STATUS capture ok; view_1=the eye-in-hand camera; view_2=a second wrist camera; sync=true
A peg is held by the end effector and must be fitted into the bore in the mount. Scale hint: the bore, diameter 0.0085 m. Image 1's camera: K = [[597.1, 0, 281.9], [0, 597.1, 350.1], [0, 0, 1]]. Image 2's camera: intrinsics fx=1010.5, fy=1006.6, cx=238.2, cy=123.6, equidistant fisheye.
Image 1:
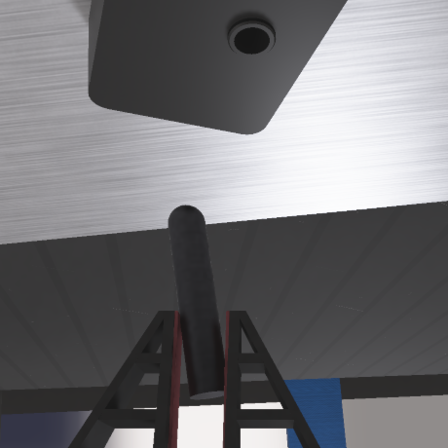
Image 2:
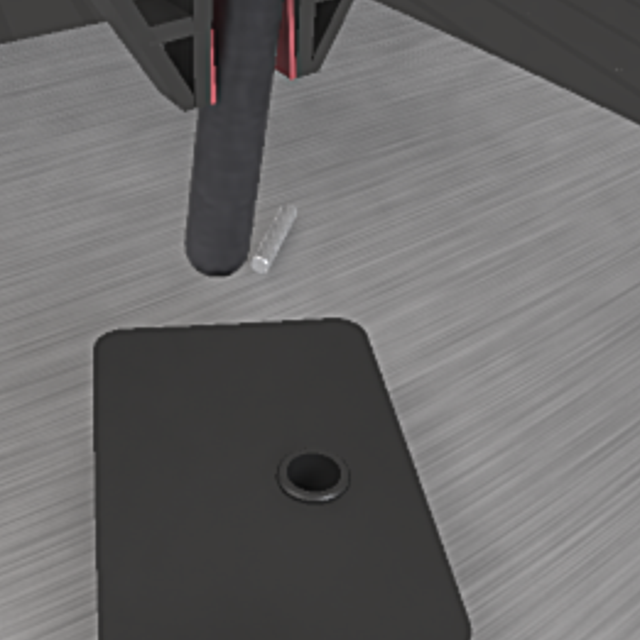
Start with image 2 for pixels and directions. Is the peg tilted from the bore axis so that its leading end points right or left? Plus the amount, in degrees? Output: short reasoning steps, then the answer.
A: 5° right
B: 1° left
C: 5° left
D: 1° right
Leading end at (214, 271)
30 mm back along its center line: (241, 44)
If it were straight, that would be at (218, 45)
The difference has a component of 22.6 px right
At about 9.13 px/mm, that's 22.6 / 9.13 = 2.5 mm
Its back end leans asin(2.5 / 30) = 5° that way, so its leading end points left
So: C
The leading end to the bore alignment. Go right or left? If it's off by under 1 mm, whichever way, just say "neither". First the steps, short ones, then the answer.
Leading end at (214, 271), bore at (313, 472)
Gap along the axis ≈ 42.9 mm
Pushed straight in, it lands at (210, 504)
Its miss has a component of 100.9 px left
Scale that way ≈ 6.63 px/mm
Offset = 100.9 / 6.63 = 15.2 mm
So: Right
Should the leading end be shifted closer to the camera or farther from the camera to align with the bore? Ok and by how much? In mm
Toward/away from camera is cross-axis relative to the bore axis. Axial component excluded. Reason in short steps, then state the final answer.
Image 2: leading end at (214, 271), bore at (313, 472)
Image 1: leading end at (184, 207), bore at (251, 41)
Let g be the gap along the axis, d the offset away from image 2's camera, and s the offset to the right in image 2
s ≈ -15.2 mm
In image 2 it looks 23.2 mm out along the axis: 0.69 g + 0.72 d + 0.05 s = 23.2
In image 1 it looks 30.8 mm out along the axis: 0.75 g - 0.55 d + 0.38 s = 30.8
Solving: g = 43.0 mm, d = -7.9 mm
So: Farther, 7.9 mm
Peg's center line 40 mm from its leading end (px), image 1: (208, 388)
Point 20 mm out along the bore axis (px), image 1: (257, 114)
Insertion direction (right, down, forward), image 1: [-0.08, -0.97, 0.24]
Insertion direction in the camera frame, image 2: [-0.03, 0.89, 0.45]
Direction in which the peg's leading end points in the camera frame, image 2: [-0.11, 0.90, 0.42]
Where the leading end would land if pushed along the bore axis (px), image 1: (178, 39)
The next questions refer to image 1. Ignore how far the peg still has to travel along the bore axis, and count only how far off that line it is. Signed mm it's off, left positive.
17.2 mm
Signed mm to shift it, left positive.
-17.2 mm
